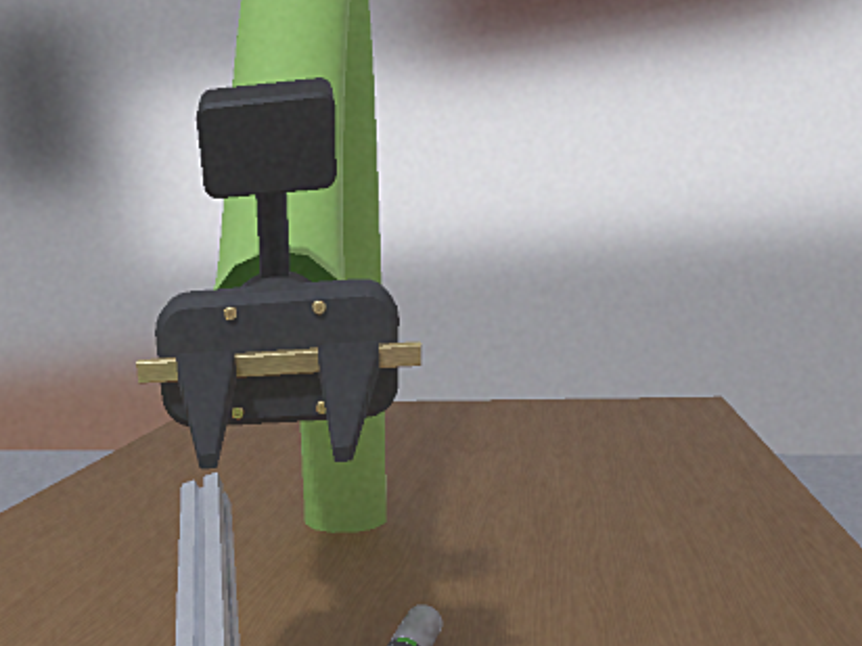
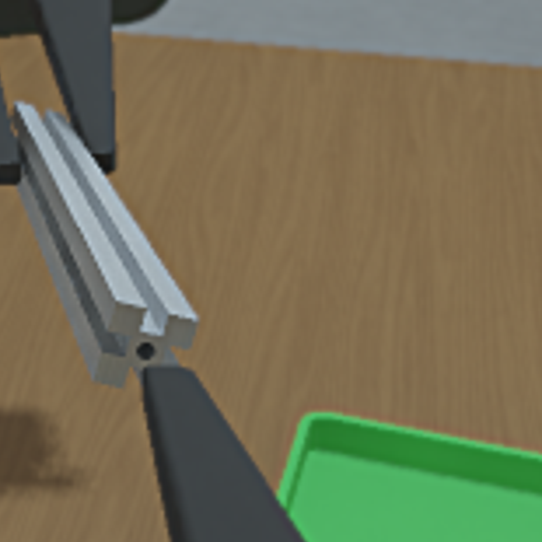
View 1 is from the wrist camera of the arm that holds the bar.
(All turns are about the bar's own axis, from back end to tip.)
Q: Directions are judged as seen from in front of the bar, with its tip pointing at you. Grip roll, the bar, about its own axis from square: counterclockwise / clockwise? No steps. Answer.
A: clockwise
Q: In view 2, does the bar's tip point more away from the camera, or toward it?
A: toward
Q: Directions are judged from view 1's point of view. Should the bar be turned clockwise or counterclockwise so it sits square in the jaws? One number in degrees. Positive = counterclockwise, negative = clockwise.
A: -21
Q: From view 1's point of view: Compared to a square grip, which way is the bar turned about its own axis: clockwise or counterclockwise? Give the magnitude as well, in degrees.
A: counterclockwise, 21°
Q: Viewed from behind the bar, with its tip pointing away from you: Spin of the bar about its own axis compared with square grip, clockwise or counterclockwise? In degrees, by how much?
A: counterclockwise, 21°
